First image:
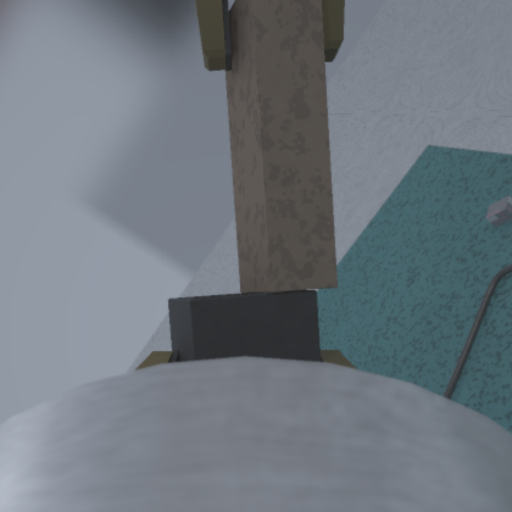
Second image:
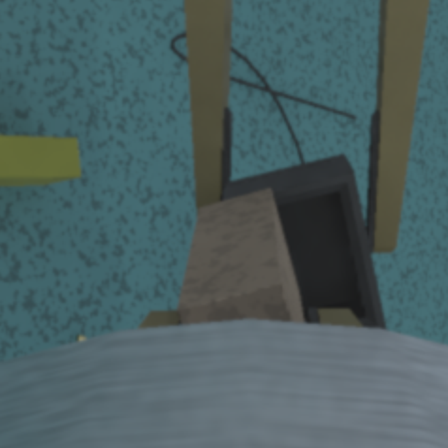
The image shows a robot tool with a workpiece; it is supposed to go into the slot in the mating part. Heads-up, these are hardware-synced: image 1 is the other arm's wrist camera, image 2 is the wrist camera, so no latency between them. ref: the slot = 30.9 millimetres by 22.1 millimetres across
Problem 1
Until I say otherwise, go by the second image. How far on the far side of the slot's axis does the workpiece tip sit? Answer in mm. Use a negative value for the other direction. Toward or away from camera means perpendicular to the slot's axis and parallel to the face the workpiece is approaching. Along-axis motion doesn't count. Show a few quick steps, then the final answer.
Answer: The second image: leading end at [250, 250], slot at [306, 268]
The first image: leading end at [285, 290], slot at [234, 294]
Let g be the gap along the axis, d the offset away from the second image's camera, and s the offset to the right in the second image
s ≈ -12.3 mm
In the second image it looks -6.6 mm out along the axis: 0.29 g + 0.95 d + 0.09 s = -6.6
In the first image it looks 0.1 mm out along the axis: 1.0 g + 0.02 d = 0.1
Solving: g = 0.2 mm, d = -5.8 mm
=> -5.8

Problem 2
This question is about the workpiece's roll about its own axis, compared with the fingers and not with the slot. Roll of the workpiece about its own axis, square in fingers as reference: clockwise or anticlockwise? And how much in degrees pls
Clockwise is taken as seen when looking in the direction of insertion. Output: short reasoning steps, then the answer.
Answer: Across its leading end, its midline runs from [215, 259] to [285, 241]
Square in the fingers, that would run from [213, 250] to [286, 250]
So it's rolled about 15° anticlockwise
=> 15 degrees anticlockwise

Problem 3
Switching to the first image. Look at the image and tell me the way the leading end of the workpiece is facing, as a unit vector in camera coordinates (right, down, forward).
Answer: [0.07, 0.99, 0.08]

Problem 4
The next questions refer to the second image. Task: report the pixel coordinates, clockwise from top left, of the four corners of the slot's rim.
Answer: [243, 215], [340, 192], [367, 320], [274, 340]

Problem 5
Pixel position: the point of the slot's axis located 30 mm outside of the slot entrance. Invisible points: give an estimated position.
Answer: [315, 312]

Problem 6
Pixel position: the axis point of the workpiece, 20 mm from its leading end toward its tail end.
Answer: [250, 276]

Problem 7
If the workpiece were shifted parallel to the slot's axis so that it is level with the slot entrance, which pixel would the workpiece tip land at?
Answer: [250, 250]

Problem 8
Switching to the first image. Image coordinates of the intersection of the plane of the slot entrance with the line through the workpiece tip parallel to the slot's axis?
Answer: [285, 291]

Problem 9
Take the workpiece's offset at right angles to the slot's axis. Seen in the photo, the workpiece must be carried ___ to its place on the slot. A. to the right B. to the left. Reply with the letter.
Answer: B
